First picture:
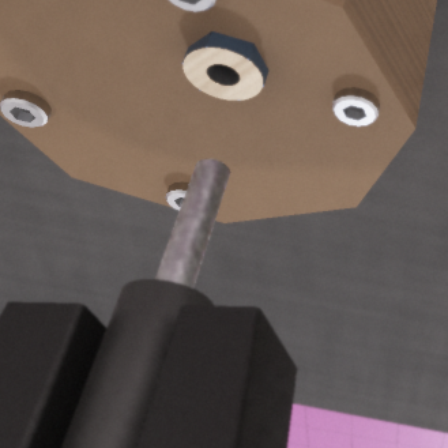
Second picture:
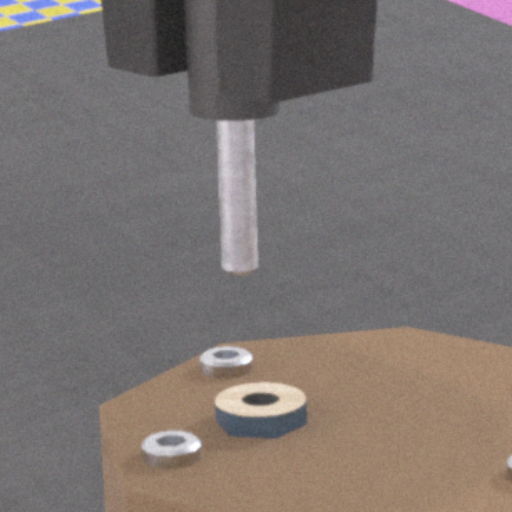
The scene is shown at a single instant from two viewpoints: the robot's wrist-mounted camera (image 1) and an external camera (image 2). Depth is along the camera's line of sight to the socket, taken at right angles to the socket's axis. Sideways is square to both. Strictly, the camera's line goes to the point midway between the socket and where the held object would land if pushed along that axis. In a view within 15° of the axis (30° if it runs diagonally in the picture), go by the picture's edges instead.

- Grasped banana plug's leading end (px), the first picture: [214, 165]
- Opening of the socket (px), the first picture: [223, 74]
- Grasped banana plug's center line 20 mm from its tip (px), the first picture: [162, 318]
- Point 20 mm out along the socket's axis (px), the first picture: [177, 204]
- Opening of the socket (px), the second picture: [260, 399]
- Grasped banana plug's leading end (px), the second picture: [239, 271]
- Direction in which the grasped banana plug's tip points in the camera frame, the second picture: [-0.01, 0.94, 0.35]
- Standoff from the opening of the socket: 14 mm
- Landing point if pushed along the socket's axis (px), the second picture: [243, 393]
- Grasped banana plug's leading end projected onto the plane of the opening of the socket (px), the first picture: [244, 75]

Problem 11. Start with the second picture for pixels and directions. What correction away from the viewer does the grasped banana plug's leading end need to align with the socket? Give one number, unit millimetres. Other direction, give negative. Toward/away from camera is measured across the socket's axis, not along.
-2

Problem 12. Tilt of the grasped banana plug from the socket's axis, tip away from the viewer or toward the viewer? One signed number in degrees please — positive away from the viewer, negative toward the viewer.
0

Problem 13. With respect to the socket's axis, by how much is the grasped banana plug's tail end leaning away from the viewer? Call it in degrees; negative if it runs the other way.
0
